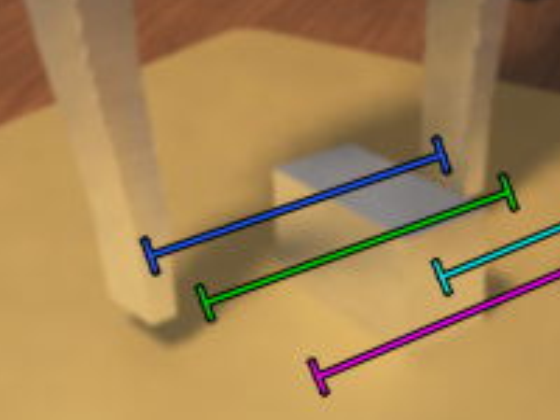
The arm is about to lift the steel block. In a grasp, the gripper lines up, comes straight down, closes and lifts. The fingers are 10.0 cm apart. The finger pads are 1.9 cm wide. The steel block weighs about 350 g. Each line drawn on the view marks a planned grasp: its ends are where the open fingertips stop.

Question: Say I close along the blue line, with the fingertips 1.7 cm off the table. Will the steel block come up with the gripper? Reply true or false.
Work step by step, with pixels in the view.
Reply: Open fingertips: (150, 256) and (441, 155)
Way in: clear.
The fingers overlap it by 1.6 cm from their tips.
Width at the pads: 2.5 cm
Once gripped, the pads press on it head-on.
Weight: about 350 g
Center of mass: (377, 244), 2.6 cm horizontally from the middle of where it's gripped
The pads can hold that.
Answer: true
